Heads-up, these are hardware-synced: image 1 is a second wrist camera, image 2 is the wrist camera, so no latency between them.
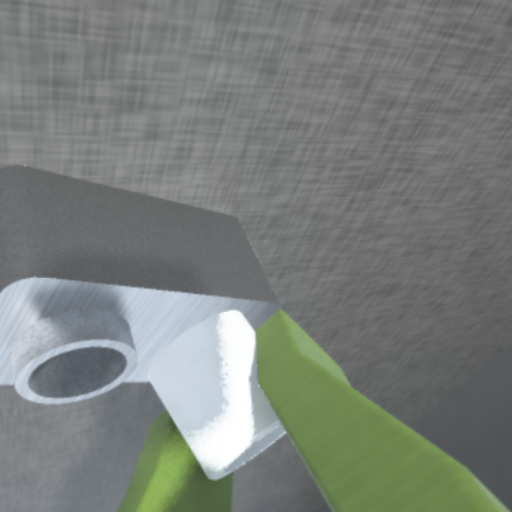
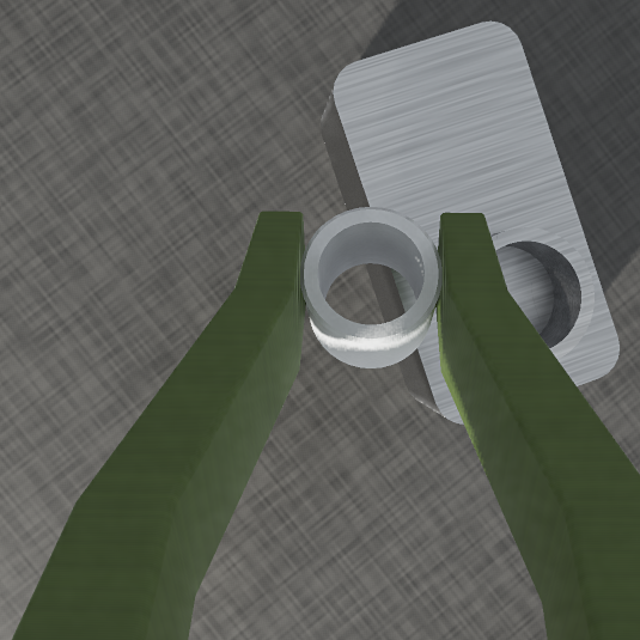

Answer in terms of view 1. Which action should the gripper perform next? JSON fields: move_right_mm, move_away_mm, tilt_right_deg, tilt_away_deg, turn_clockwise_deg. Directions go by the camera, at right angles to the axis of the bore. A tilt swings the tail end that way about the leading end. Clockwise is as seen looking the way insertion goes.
{"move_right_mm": -30.7, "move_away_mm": 26.6, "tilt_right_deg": -15, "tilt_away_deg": -7, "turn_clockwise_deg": 0}
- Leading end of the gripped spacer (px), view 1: [196, 346]
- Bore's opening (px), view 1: [79, 373]
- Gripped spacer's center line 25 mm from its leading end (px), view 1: [256, 436]
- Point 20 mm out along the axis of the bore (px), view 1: [91, 439]
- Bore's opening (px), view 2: [527, 297]
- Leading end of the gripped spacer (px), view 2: [370, 307]
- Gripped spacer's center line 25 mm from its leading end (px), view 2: [370, 275]
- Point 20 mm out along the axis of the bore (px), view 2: [555, 297]
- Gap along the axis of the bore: 16.8 mm
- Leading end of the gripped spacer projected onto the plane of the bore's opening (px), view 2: [361, 306]
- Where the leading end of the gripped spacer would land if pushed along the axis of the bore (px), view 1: [177, 292]
